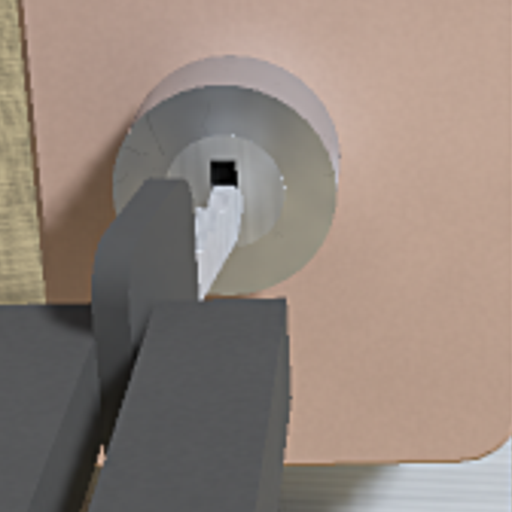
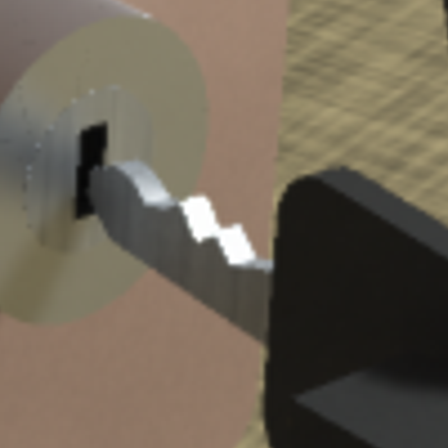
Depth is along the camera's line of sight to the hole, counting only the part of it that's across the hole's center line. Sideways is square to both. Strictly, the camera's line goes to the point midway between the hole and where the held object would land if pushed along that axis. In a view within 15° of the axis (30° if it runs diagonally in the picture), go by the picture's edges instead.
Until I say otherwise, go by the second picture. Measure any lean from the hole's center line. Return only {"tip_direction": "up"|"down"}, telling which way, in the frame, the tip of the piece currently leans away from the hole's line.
{"tip_direction": "up"}
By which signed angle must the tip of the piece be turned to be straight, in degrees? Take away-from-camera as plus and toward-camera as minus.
-6°
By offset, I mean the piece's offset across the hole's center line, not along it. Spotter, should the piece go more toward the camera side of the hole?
Yes
